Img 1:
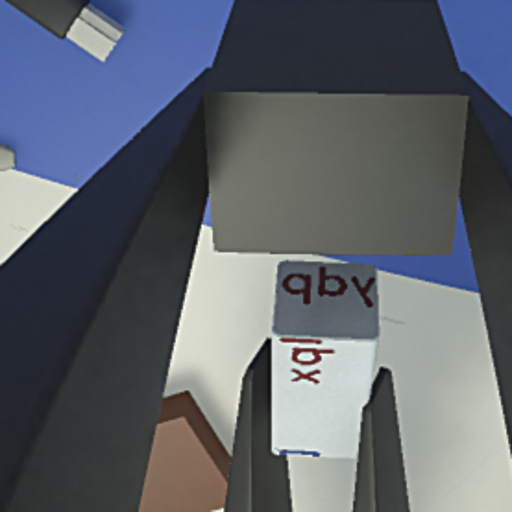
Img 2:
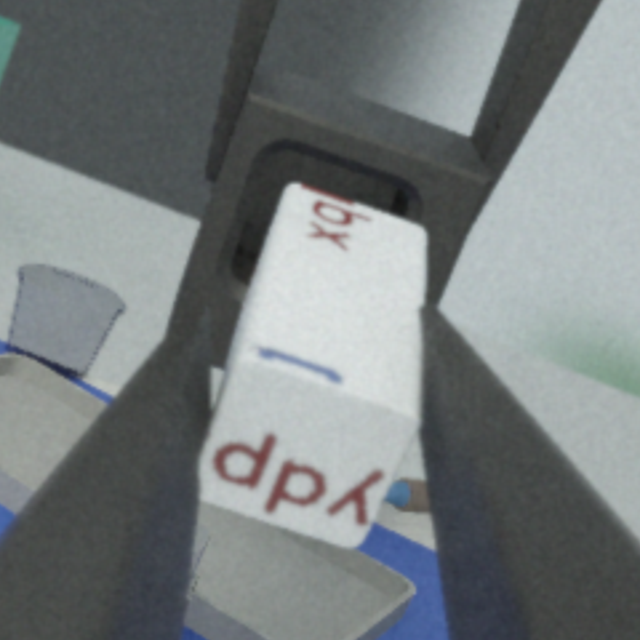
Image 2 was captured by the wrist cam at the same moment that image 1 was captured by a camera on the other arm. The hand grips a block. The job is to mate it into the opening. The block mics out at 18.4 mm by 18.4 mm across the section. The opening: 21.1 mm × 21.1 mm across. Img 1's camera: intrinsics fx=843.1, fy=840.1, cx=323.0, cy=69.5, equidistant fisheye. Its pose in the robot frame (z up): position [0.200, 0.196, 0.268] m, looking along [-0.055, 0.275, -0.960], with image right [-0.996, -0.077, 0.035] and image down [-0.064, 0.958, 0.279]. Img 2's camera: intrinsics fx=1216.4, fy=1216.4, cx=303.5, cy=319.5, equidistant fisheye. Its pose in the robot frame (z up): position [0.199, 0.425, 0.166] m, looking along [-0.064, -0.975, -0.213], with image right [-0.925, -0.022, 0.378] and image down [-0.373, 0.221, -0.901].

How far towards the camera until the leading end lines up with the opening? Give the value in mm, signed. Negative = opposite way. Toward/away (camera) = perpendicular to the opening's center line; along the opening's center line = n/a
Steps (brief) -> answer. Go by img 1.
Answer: Img 1: leading end at (326, 298), opening at (323, 199)
Img 2: leading end at (335, 266), opening at (318, 240)
Let g be the gap along the axis, d the offset away from img 1's camera, and s the offset to the right in img 1
s ≈ 0.9 mm
In img 1 it looks 17.7 mm out along the axis: 0.84 g - 0.54 d = 17.7
In img 2 it looks 3.3 mm out along the axis: 0.31 g + 0.89 d + 0.34 s = 3.3
Solving: g = 19.0 mm, d = -3.2 mm
Answer: -3.2
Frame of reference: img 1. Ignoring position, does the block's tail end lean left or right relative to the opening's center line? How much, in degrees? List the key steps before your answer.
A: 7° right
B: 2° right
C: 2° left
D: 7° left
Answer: Leading end at (326, 298)
30 mm back along its center line: (319, 393)
If it were straight, that would be at (325, 412)
The difference has a component of 6.1 px left
At about 5.02 px/mm, that's 6.1 / 5.02 = 1.2 mm
Its tail end leans asin(1.2 / 30) = 2° that way, so its leading end points right
Answer: C
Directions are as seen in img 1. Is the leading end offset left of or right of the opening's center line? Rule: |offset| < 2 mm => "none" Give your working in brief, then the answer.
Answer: Leading end at (326, 298), opening at (323, 199)
Gap along the axis ≈ 19.0 mm
Pushed straight in, it lands at (328, 209)
Its miss has a component of 5.2 px right
Scale that way ≈ 6.04 px/mm
Offset = 5.2 / 6.04 = 0.9 mm
Answer: none
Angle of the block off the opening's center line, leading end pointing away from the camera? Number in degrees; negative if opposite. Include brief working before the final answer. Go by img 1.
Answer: Leading end at (326, 298)
30 mm back along its center line: (319, 393)
If it were straight, that would be at (325, 412)
The difference has a component of 17.6 px farther from the camera
At about 3.55 px/mm, that's 17.6 / 3.55 = 5.0 mm
Its tail end leans asin(5.0 / 30) = 10° that way, so its leading end points closer to the camera
Answer: -10
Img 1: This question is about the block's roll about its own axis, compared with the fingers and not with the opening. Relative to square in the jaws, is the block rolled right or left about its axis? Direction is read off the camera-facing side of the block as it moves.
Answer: Right
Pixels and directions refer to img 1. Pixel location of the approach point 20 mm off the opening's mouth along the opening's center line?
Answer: (322, 291)
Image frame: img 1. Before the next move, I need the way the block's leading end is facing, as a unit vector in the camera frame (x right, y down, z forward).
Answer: [0.05, -0.83, -0.55]
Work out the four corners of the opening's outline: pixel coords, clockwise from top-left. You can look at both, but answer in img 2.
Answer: (272, 147), (415, 197), (362, 328), (224, 282)
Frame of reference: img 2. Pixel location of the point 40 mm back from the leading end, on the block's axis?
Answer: (302, 454)
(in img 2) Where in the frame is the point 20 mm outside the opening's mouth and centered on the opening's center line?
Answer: (319, 289)
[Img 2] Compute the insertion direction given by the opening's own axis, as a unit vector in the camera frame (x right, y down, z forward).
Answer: [0.01, -0.37, 0.93]
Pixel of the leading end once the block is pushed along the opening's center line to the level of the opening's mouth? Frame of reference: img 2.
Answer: (332, 221)
